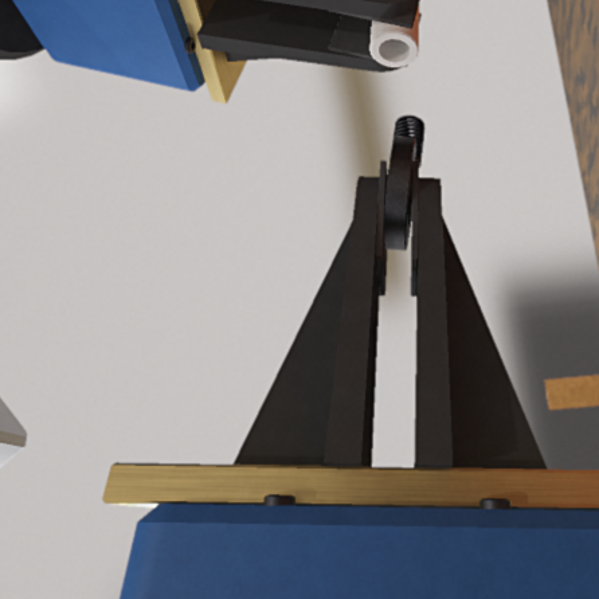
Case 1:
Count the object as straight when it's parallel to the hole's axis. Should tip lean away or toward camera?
toward
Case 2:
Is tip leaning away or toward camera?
away
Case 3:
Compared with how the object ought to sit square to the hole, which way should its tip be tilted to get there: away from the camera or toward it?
Toward it
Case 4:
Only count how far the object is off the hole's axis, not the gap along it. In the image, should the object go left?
Yes
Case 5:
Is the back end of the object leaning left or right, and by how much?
Left, 4.6°
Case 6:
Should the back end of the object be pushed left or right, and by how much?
Right, 4.6°
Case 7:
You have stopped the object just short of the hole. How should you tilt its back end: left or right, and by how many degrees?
Right, 4.6°
